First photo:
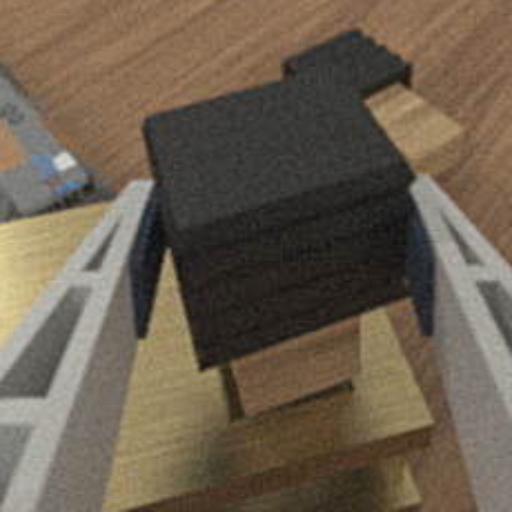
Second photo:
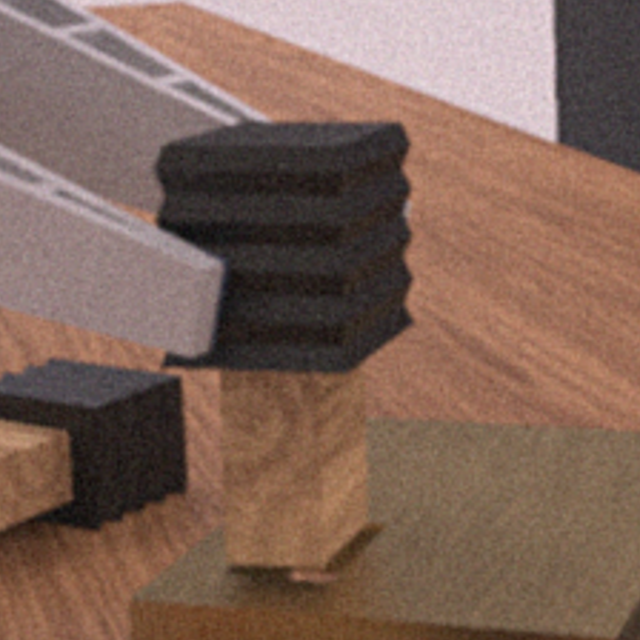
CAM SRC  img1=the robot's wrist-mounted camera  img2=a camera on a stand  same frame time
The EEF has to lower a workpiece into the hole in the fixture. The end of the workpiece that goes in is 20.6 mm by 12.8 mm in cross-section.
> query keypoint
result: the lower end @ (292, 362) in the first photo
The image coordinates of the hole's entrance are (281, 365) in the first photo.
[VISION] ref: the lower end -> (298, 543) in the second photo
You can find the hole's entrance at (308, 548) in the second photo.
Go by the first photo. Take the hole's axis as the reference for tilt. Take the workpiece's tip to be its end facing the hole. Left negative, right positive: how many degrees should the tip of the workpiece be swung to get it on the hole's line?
-3°

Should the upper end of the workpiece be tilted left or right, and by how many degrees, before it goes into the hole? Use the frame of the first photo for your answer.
Right, 3 degrees

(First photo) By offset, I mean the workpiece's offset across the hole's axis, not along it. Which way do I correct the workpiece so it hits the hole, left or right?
left

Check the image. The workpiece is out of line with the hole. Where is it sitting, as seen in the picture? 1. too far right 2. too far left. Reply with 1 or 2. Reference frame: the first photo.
1

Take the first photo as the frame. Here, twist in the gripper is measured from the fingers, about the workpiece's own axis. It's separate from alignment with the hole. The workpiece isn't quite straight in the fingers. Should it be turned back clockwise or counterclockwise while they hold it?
It should be turned back clockwise, 18 degrees.

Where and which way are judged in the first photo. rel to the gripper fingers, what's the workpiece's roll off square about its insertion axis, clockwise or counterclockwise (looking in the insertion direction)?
counterclockwise

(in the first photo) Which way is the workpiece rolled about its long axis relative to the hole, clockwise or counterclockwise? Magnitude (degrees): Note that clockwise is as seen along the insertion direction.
Counterclockwise, 4 degrees

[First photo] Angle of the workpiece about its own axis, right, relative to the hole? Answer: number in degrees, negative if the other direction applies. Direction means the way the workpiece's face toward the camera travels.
+4

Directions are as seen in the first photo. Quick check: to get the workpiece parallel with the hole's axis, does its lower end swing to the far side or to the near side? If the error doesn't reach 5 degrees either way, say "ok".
ok

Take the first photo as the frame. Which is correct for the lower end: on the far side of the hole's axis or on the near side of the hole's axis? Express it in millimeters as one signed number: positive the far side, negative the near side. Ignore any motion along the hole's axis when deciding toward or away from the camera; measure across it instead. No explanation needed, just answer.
-0.1
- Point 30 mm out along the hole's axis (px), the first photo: (277, 252)
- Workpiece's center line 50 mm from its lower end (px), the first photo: (270, 155)
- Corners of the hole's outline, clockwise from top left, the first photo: (216, 345), (325, 318), (350, 387), (231, 419)
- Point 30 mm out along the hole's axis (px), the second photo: (298, 325)
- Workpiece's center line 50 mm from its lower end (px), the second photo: (288, 160)
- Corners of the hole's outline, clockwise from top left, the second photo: (230, 572), (291, 519), (383, 525), (327, 579)
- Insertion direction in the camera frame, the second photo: [0.02, 0.98, 0.19]
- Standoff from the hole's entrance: 1.3 mm
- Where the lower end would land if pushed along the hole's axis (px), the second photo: (299, 552)
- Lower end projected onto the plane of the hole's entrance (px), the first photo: (292, 366)
